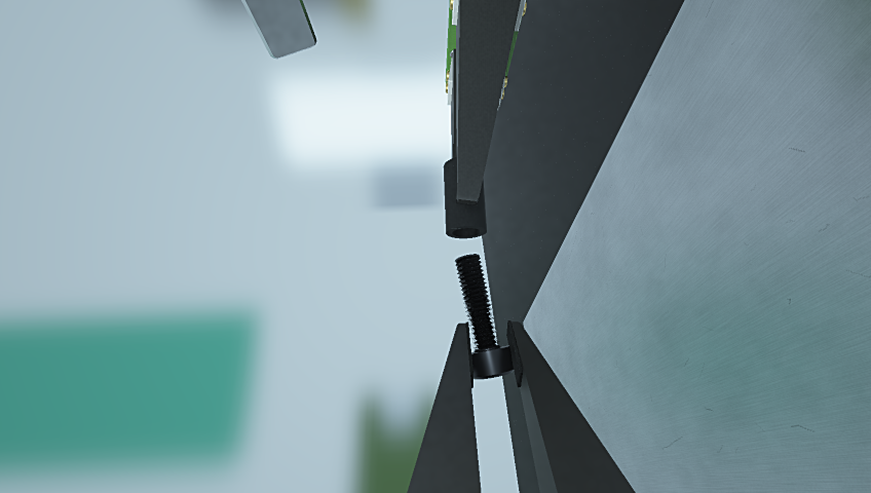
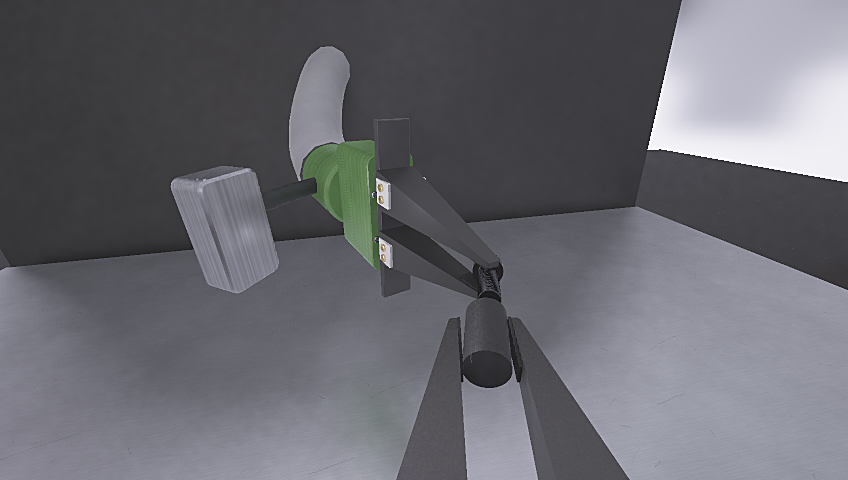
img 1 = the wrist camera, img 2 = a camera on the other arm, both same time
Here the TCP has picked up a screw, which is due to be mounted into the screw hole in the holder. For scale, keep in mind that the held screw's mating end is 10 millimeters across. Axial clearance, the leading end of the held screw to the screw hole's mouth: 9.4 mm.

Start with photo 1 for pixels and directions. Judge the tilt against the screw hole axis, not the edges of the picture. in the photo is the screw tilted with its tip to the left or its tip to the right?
left
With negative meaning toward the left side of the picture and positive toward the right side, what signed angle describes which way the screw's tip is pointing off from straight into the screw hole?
-9.2°
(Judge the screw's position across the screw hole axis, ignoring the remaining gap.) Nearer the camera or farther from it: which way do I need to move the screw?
Nearer the camera.
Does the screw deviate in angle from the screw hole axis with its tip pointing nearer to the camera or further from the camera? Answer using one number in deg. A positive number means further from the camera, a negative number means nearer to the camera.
-1.0
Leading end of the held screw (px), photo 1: (467, 257)
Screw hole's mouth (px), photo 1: (466, 232)
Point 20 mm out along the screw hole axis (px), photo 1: (469, 284)
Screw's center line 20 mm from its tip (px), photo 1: (478, 310)
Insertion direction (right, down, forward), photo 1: [-0.03, -0.96, 0.27]
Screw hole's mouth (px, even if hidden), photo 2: (485, 314)
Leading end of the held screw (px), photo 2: (489, 300)
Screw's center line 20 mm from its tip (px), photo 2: (488, 282)
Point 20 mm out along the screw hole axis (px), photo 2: (485, 286)
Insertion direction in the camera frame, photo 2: [-0.16, 0.41, -0.90]
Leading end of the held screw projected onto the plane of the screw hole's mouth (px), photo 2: (490, 314)
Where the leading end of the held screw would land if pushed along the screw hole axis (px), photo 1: (465, 233)
